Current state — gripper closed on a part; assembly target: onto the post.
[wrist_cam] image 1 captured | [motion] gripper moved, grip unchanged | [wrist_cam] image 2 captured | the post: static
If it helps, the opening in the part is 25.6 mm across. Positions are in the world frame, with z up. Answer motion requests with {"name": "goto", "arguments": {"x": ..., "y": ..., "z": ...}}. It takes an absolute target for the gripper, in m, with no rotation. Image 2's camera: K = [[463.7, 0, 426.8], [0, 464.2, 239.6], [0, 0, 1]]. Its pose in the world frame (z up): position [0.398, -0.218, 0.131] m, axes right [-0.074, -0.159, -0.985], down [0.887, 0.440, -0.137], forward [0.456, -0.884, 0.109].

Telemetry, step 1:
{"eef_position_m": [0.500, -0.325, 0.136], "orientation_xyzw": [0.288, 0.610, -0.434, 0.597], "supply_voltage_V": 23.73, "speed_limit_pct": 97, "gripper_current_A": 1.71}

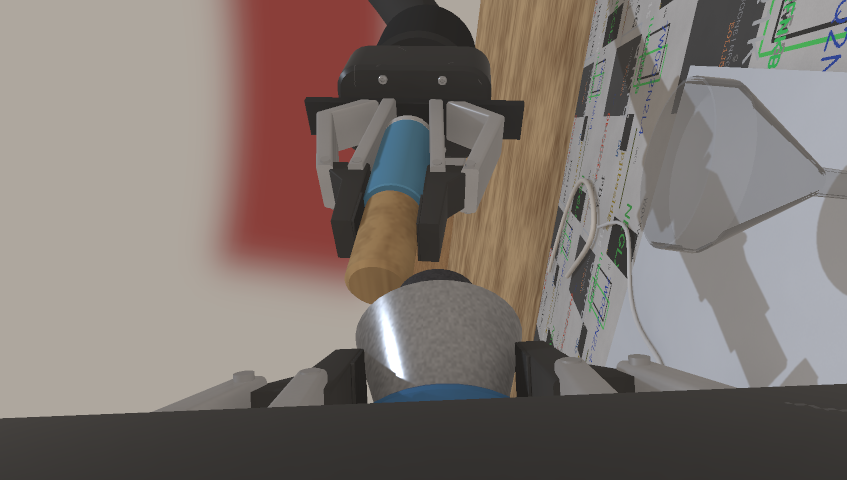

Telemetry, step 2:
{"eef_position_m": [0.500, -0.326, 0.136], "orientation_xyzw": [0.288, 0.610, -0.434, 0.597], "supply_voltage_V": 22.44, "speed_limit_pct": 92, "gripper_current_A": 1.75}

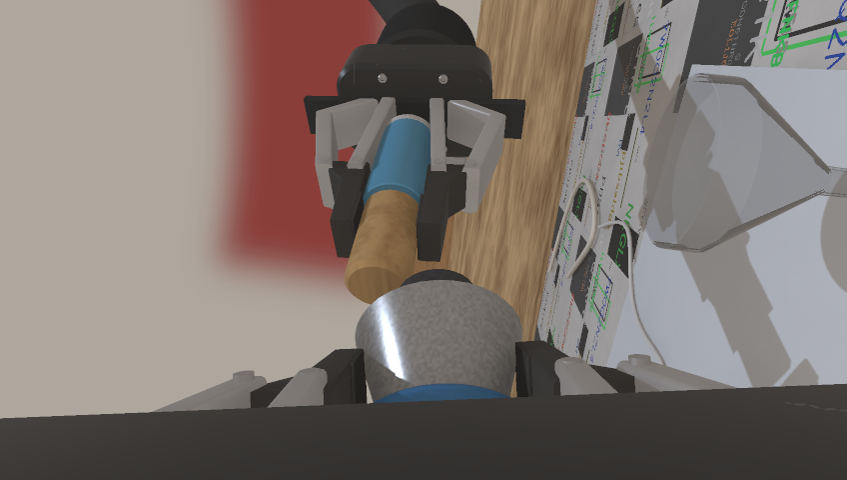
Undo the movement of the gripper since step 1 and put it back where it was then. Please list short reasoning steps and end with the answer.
Now at [0.500, -0.326, 0.136]
Move by [0.000, 0.001, 0.000]
x: 0.500 + 0.000 = 0.500
y: -0.326 + 0.001 = -0.325
z: 0.136 + 0.000 = 0.136
Answer: {"name": "goto", "arguments": {"x": 0.500, "y": -0.325, "z": 0.136}}
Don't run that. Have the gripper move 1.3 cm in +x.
{"name": "goto", "arguments": {"x": 0.513, "y": -0.326, "z": 0.136}}
